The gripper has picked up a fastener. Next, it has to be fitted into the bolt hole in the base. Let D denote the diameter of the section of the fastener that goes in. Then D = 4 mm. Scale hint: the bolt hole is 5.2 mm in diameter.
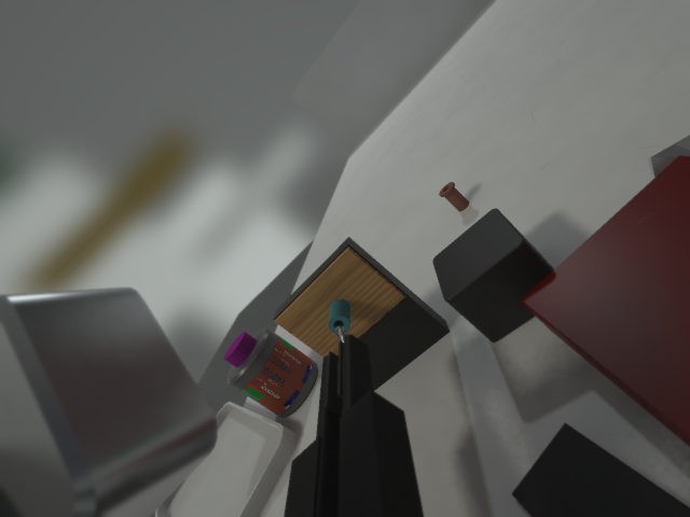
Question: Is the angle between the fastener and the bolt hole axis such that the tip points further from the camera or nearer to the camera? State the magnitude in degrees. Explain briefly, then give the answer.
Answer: Tip at [339, 328]
10 mm back along its center line: [343, 341]
If it were straight, that would be at [338, 341]
The difference has a component of 0.6 px further from the camera
At about 1.73 px/mm, that's 0.6 / 1.73 = 0.3 mm
Its back end leans asin(0.3 / 10) = 2° that way, so its tip points nearer to the camera
Final answer: nearer, 2°
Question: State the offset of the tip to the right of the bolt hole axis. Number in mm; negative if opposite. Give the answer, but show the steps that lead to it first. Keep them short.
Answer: Tip at [339, 328], bolt hole at [339, 325]
Gap along the axis ≈ 2.8 mm
Pushed straight in, it lands at [339, 325]
Its miss has a component of 0.6 px to the right
Scale that way ≈ 1.98 px/mm
Offset = 0.6 / 1.98 = 0.3 mm
Final answer: 0.3
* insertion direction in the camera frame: [0.03, -0.41, 0.91]
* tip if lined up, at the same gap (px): [339, 328]
